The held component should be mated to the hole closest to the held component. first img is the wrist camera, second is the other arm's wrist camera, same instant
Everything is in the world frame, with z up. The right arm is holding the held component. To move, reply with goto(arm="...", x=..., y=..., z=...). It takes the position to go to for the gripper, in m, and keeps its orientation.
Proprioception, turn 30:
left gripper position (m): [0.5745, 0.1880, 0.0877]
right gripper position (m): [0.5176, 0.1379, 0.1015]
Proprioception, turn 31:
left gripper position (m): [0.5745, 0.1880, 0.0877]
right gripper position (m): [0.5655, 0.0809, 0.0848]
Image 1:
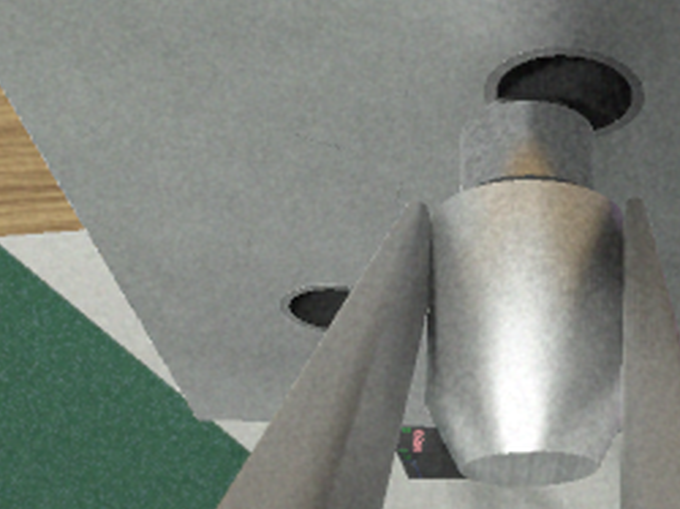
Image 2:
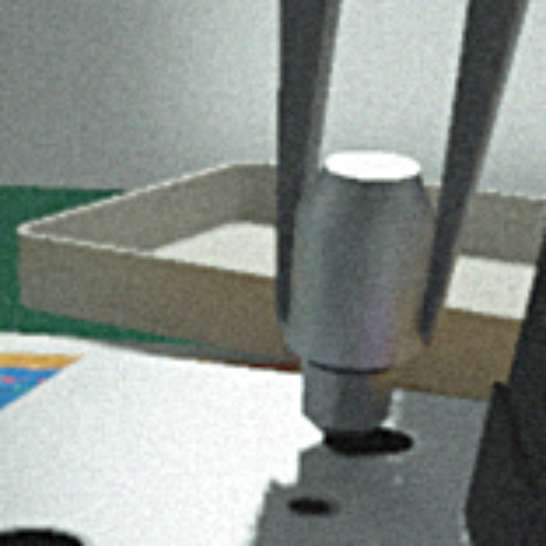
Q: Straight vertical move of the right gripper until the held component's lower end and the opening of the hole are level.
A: goto(arm="right", x=0.5655, y=0.0809, z=0.0822)
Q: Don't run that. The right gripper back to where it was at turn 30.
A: goto(arm="right", x=0.5176, y=0.1379, z=0.1015)
